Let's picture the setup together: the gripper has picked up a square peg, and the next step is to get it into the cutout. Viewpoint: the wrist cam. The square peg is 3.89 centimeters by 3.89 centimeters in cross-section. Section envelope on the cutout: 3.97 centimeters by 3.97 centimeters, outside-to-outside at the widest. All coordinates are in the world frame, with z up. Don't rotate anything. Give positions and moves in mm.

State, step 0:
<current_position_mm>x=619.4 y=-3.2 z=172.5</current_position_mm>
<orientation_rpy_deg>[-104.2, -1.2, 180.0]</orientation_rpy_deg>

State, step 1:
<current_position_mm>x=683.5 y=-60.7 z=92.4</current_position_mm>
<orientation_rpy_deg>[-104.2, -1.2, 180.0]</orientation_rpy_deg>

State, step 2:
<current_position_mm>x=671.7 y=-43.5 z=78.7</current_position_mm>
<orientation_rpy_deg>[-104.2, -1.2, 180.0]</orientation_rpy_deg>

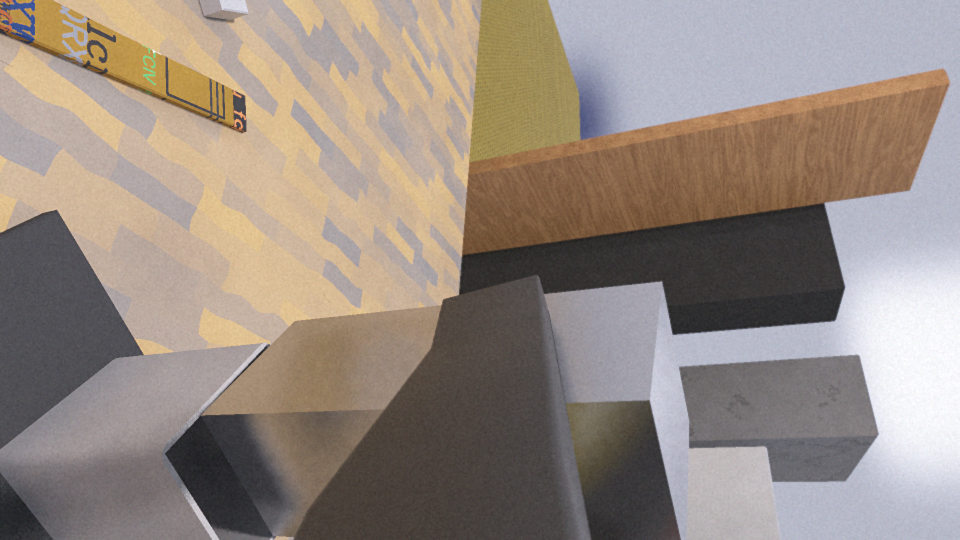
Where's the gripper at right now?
x=671.7 y=-43.5 z=78.7
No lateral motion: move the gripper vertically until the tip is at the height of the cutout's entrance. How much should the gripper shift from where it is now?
x=0.0 y=0.0 z=-2.4
